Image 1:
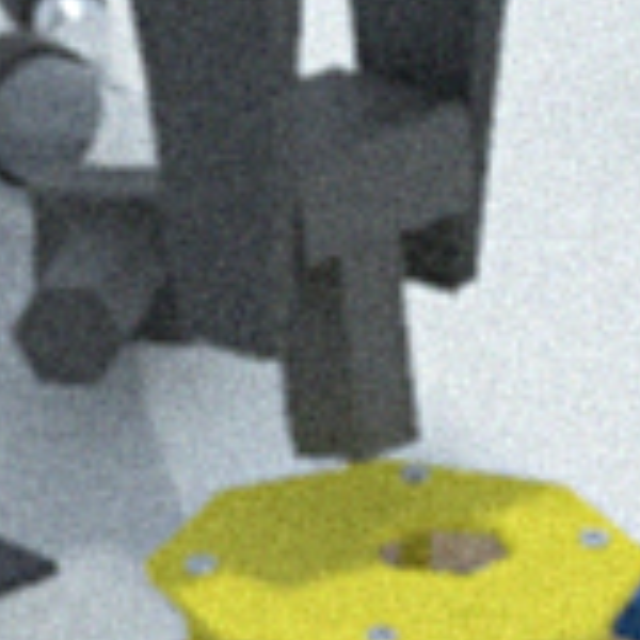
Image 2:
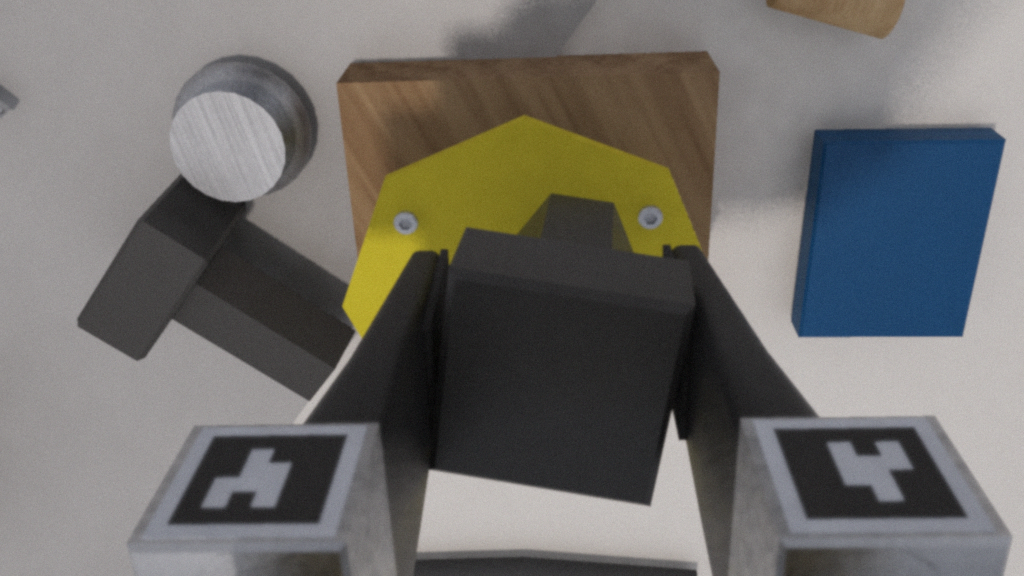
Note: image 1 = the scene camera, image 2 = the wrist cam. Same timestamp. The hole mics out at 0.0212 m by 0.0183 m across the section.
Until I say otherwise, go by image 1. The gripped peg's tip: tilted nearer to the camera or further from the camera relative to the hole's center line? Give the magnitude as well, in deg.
1 degree further

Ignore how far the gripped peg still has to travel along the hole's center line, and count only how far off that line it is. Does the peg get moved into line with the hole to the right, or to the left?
right

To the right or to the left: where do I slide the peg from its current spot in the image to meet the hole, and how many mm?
To the right, 12.5 mm

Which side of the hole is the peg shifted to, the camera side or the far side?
The far side, 12.4 mm.

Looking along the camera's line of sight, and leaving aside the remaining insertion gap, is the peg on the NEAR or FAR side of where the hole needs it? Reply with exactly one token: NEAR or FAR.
FAR

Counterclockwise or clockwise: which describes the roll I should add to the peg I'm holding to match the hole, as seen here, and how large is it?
Counterclockwise, 9°.

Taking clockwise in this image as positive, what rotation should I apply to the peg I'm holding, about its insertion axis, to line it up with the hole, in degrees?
-9°
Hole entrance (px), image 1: x=442, y=543
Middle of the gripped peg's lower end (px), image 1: x=353, y=435
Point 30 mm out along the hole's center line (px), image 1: x=442, y=344
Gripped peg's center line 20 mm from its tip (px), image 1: x=338, y=305
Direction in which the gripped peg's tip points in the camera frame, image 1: [0.11, 0.90, 0.42]
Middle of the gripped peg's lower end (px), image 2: x=574, y=248
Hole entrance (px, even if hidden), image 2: x=570, y=308
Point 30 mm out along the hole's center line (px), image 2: x=575, y=398
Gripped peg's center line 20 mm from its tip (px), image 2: x=567, y=298
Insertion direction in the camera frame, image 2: [0.03, -0.46, 0.89]
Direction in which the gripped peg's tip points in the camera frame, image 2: [0.11, -0.41, 0.91]
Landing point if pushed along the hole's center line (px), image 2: x=572, y=221
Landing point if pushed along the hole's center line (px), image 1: x=353, y=507

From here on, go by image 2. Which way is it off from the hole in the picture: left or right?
Right
